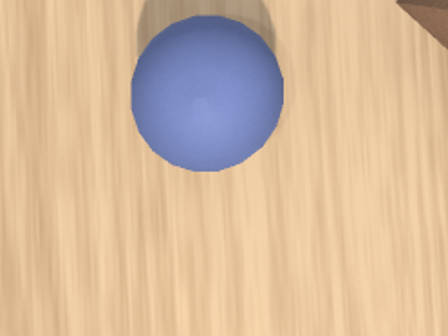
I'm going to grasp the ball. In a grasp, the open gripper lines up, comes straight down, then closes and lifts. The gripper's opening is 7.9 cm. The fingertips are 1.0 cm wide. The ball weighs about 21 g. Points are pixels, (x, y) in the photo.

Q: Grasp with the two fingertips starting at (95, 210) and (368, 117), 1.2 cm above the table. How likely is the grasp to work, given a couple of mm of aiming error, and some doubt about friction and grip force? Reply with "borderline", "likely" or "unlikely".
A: unlikely
